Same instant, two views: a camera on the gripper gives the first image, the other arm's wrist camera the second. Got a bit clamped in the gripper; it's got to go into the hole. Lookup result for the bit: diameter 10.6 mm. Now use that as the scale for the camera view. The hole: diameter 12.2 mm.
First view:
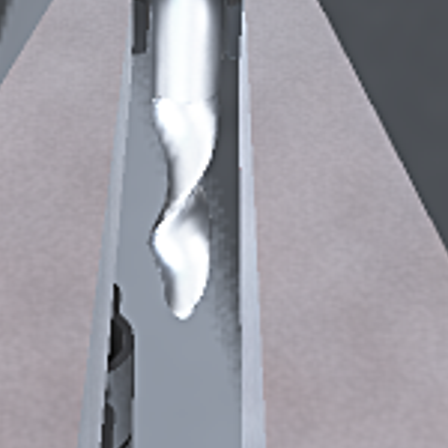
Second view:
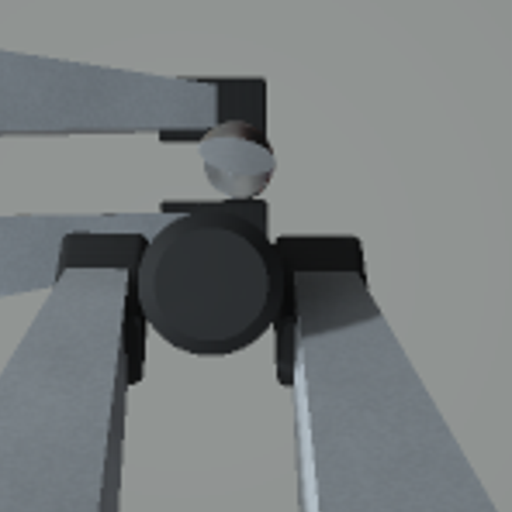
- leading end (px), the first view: (178,295)
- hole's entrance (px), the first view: (87,339)
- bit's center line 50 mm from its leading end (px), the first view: (186,46)
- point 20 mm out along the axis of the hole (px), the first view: (86,252)
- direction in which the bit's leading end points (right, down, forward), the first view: [-0.02, 0.87, 0.49]
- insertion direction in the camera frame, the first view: [-0.02, 0.86, 0.51]
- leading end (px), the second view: (237,156)
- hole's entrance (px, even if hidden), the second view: (210,271)
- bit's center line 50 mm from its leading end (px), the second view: (240,167)
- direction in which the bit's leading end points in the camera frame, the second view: [-0.05, 0.03, -1.00]
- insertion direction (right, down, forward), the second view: [-0.02, 0.04, -1.00]
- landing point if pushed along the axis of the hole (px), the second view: (238,154)
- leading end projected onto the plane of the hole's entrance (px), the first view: (177,325)

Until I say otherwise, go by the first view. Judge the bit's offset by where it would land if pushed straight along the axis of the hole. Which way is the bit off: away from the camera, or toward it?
away

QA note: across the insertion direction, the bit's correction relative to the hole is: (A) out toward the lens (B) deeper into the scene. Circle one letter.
A

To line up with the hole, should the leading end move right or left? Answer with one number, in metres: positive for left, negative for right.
0.0152

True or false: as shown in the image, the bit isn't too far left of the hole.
True

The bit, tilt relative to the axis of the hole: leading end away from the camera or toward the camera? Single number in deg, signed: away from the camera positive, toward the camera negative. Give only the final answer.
-2

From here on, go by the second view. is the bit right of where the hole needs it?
yes

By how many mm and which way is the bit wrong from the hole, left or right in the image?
3.5 mm right

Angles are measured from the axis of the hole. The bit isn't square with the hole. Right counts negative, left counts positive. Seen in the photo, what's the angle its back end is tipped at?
-2°

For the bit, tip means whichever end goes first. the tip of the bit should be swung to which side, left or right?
right
